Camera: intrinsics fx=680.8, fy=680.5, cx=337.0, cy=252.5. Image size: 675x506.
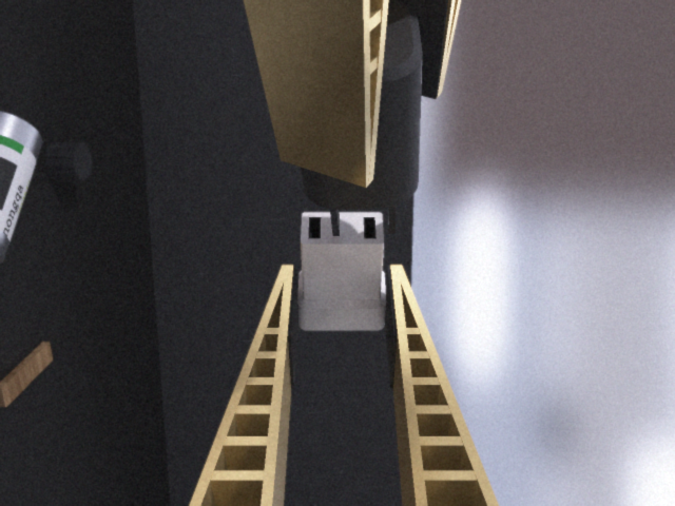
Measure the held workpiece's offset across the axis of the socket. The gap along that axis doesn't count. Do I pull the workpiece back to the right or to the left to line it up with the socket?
left
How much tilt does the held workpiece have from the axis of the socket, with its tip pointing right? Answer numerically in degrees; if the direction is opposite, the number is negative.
3.8
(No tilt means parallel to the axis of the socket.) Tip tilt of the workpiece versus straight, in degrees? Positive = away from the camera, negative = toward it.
+6.2°
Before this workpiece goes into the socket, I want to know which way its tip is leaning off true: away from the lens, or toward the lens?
Away from the lens
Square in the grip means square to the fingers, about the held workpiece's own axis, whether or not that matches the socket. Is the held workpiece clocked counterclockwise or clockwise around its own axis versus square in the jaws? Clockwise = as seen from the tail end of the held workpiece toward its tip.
counterclockwise
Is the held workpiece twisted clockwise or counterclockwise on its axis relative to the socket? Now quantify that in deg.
clockwise, 0.6 degrees
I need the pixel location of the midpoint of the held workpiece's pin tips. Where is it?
[363, 225]
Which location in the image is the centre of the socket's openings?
[342, 227]
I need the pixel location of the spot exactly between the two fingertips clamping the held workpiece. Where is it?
[366, 124]
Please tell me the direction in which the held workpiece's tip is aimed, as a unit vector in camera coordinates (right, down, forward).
[0.07, 0.64, 0.76]
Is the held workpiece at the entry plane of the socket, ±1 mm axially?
yes
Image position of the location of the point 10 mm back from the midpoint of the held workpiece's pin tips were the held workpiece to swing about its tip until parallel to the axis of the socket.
[365, 191]
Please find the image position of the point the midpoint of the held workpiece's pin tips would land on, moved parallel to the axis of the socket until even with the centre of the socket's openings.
[363, 228]
